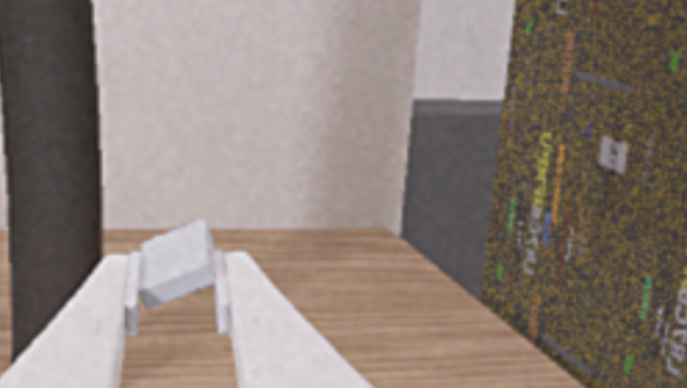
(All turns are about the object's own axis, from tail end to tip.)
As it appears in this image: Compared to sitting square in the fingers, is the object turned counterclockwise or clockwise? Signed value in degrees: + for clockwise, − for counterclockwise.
-22

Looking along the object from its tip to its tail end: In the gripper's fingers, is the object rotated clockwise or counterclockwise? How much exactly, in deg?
Clockwise, 22 deg

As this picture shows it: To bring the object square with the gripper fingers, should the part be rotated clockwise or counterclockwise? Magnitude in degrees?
Clockwise, 22 deg

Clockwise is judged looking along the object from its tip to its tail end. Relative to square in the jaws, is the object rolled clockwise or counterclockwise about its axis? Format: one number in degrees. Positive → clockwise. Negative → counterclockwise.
+22
